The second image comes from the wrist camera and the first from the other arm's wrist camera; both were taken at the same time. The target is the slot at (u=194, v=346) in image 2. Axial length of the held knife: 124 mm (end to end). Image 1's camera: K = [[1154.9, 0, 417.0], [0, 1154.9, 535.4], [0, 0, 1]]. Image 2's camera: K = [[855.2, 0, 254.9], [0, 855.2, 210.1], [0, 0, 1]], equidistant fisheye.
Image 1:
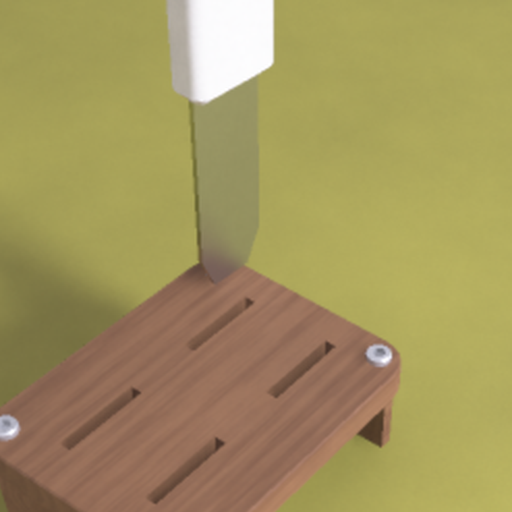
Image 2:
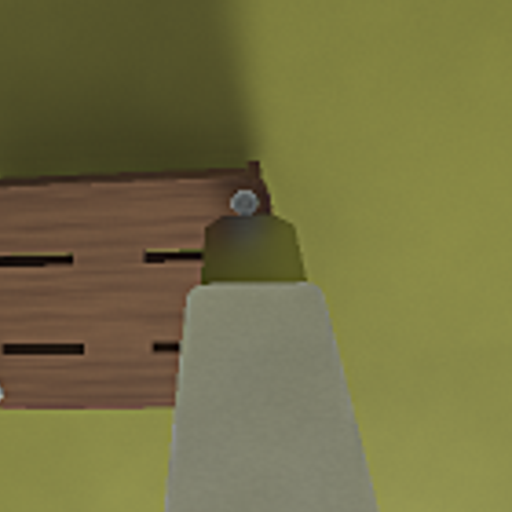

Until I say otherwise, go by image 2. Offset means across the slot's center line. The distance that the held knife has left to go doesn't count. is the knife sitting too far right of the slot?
yes
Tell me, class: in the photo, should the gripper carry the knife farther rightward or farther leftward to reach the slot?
It should carry it farther leftward.
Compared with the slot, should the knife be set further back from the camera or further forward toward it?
Further back
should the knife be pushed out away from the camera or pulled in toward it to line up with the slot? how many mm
pushed out away from the camera, 31 mm
